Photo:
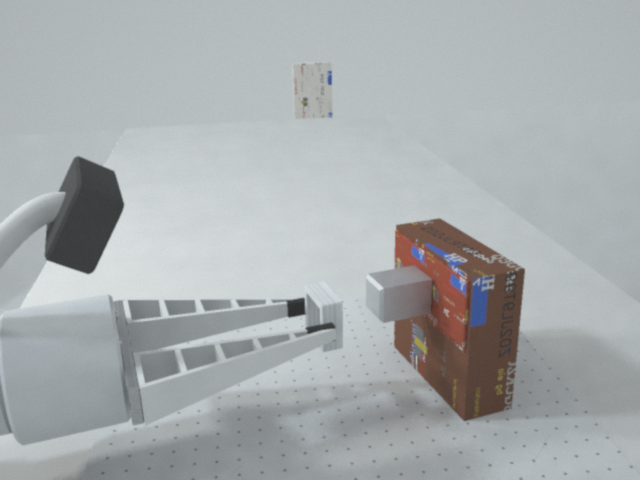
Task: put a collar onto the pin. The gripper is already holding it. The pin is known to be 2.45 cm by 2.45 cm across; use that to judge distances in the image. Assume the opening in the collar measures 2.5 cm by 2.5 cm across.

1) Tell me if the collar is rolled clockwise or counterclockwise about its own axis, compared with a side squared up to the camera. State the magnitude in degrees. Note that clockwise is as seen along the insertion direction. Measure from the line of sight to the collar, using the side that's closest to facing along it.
Clockwise, 29°
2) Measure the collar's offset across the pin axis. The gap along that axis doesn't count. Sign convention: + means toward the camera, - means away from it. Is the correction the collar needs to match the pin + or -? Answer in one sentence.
The correction is +.
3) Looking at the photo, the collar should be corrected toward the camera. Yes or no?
Yes
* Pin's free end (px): (372, 298)
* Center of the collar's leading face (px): (333, 314)
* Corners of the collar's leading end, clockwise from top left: (323, 280), (342, 301), (343, 349), (324, 325)
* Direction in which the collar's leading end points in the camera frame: [0.94, -0.15, 0.31]
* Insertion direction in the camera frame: [0.94, -0.15, 0.31]
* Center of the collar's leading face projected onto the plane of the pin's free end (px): (372, 306)
